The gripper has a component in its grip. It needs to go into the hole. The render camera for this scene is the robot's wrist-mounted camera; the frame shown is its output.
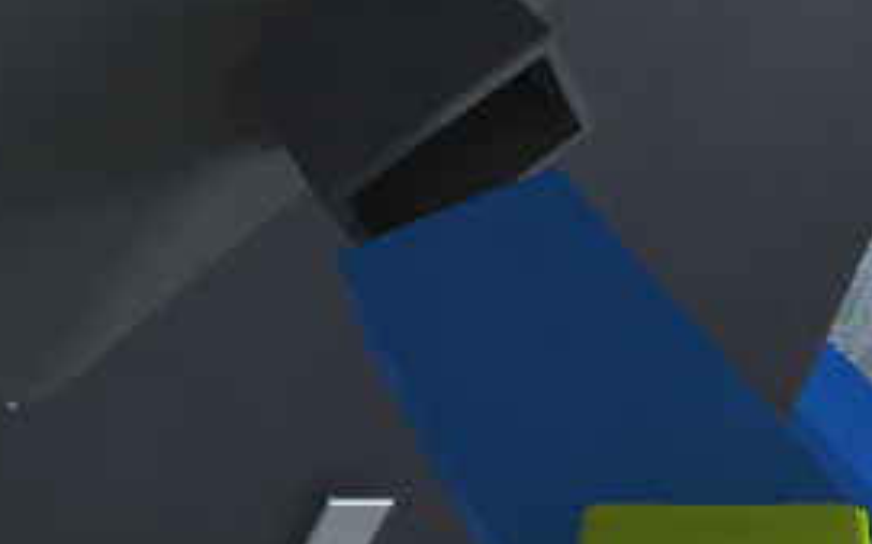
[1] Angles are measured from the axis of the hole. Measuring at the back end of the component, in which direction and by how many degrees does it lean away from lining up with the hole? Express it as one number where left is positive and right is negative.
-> +2°
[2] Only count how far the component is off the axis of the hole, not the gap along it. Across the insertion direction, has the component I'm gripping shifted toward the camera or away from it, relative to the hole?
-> It has shifted away from the camera.
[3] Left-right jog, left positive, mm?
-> -5.4 mm
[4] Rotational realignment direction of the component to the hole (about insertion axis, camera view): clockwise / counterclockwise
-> counterclockwise
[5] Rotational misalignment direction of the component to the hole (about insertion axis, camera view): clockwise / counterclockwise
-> clockwise
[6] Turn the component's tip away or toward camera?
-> toward
